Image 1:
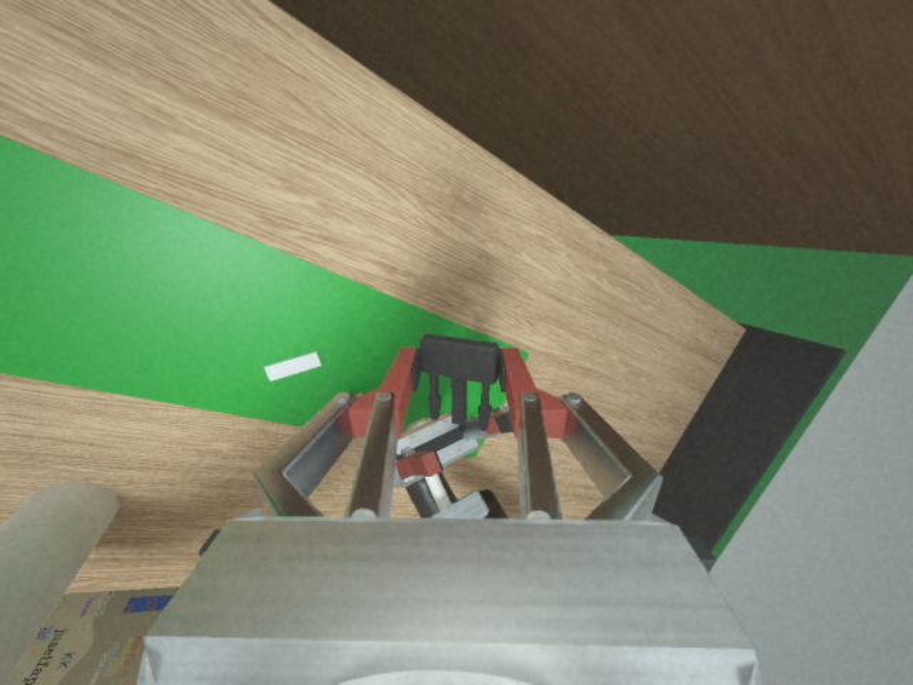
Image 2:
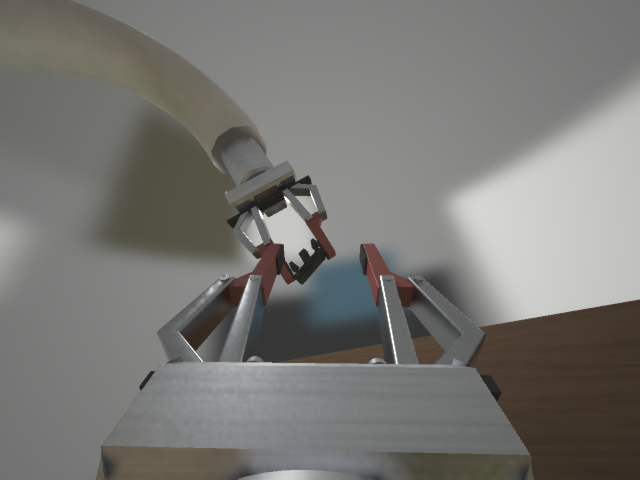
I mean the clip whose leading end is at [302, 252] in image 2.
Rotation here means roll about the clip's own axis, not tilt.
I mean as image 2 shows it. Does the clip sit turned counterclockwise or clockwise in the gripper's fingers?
counterclockwise
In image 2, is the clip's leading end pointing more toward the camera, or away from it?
toward
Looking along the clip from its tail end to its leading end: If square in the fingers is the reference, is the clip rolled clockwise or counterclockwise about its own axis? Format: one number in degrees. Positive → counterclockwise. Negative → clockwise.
-18
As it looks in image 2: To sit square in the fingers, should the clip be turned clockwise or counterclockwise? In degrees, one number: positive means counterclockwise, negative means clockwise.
-18
